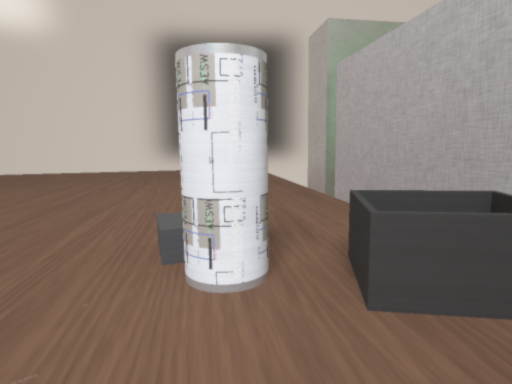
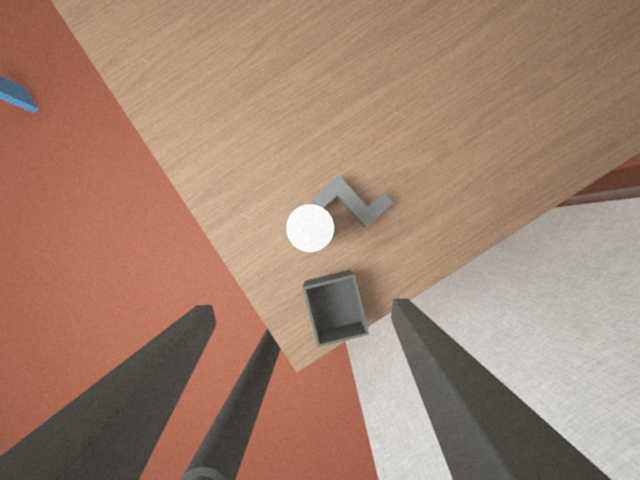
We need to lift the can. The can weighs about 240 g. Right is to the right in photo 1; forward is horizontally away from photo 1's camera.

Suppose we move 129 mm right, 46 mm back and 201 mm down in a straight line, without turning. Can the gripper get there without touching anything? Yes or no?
Yes
